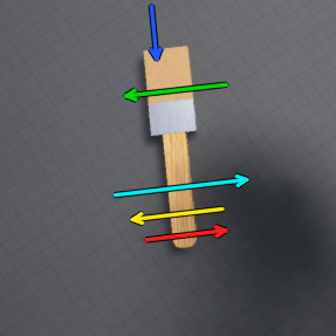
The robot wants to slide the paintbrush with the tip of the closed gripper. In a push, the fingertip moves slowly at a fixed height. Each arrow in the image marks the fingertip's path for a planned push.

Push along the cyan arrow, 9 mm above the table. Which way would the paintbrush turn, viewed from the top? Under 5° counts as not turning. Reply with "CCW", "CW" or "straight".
CCW
